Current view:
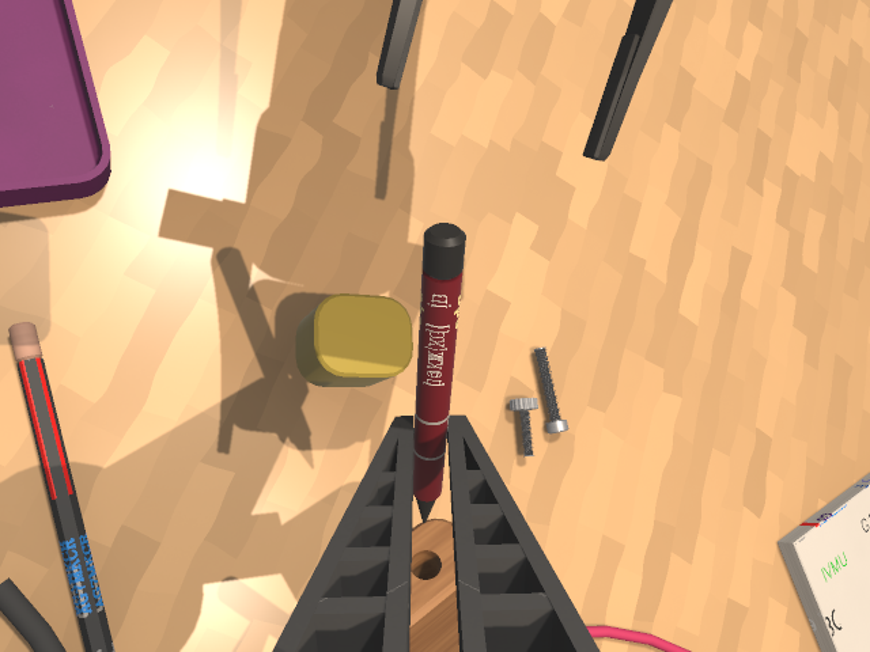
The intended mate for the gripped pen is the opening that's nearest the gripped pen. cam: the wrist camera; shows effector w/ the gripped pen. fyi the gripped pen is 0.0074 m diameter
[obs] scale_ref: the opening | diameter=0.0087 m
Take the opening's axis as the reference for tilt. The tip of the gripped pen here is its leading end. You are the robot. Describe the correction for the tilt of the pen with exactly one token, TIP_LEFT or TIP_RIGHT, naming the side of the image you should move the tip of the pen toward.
TIP_RIGHT

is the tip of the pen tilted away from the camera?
no
